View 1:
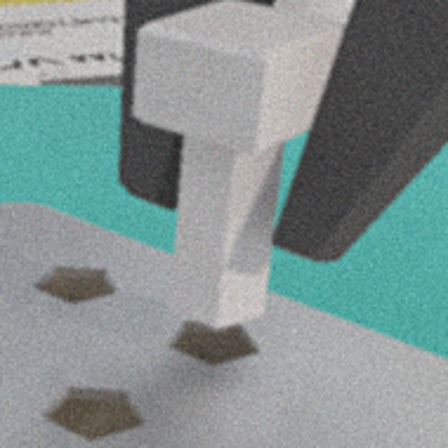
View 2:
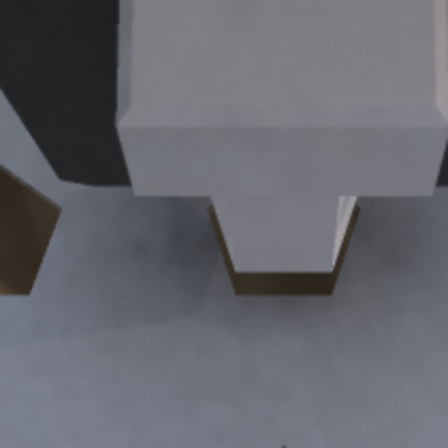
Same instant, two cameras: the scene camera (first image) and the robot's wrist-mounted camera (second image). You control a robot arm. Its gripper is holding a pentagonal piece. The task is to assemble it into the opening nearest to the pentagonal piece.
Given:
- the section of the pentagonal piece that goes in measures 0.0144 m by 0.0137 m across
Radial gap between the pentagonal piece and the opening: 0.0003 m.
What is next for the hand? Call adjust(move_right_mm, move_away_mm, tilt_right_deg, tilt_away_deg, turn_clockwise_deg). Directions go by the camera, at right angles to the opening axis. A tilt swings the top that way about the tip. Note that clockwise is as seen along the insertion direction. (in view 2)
adjust(0.0, 0.2, 0, 0, 0)
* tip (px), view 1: [215, 308]
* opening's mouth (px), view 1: [212, 341]
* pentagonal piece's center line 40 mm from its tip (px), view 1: [242, 60]
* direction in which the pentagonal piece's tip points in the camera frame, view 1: [0.00, 0.85, 0.52]
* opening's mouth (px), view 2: [283, 231]
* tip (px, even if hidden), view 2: [283, 212]
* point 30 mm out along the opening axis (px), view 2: [283, 102]
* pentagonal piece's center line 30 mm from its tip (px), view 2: [283, 70]
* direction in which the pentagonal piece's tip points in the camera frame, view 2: [0.00, 0.20, 0.98]
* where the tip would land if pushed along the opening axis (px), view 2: [283, 233]
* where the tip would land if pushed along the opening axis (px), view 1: [212, 341]
